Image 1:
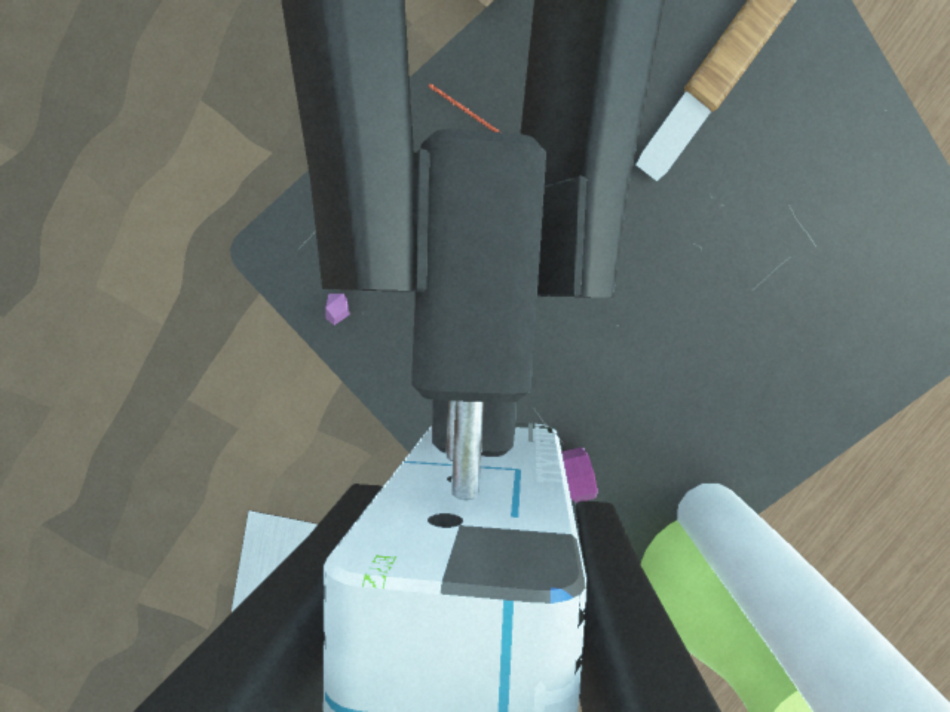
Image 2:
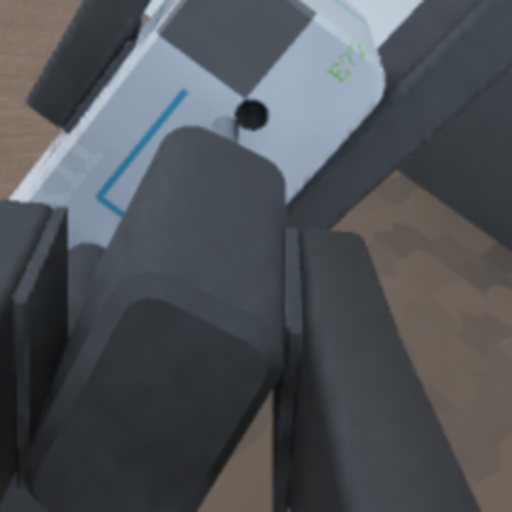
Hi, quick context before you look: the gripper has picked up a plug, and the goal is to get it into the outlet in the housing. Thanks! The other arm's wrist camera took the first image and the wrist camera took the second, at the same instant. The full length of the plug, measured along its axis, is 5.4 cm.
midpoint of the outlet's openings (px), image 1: (454,497)
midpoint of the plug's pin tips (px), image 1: (460,476)
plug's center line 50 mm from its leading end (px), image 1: (475,180)
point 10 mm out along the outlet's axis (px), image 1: (456,439)
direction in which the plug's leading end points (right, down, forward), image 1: [-0.05, 0.99, 0.11]
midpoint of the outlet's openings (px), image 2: (214,158)
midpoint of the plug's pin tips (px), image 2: (198,178)
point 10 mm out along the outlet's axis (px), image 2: (210,189)
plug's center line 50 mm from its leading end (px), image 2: (150,404)
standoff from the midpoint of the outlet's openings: 2.8 mm
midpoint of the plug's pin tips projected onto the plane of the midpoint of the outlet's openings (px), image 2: (200,169)
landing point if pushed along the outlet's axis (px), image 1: (460,491)

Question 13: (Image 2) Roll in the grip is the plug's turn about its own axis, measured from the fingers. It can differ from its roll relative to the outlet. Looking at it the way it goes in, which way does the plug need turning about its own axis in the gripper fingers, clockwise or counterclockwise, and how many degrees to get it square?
23.0° counterclockwise

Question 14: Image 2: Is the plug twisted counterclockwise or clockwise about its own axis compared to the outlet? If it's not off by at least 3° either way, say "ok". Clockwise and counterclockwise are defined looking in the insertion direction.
counterclockwise

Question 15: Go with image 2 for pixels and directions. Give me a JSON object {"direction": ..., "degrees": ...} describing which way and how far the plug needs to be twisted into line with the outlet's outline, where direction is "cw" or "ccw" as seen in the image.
{"direction": "cw", "degrees": 11.3}

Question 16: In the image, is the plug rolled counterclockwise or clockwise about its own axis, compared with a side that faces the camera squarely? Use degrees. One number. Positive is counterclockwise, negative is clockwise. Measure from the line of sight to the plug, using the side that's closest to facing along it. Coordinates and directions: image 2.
-14.5

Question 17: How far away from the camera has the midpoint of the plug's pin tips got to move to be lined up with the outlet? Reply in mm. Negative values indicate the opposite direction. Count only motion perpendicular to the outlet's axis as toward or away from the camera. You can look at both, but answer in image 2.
-2.4

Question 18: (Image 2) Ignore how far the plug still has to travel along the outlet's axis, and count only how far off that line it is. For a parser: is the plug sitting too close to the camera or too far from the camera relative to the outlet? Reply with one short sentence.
It is too far from the camera.

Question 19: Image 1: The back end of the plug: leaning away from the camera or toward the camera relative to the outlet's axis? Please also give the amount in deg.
toward, 0.1°

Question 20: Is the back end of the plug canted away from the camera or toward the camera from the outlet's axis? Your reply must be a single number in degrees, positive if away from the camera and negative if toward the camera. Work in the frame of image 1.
-0.1
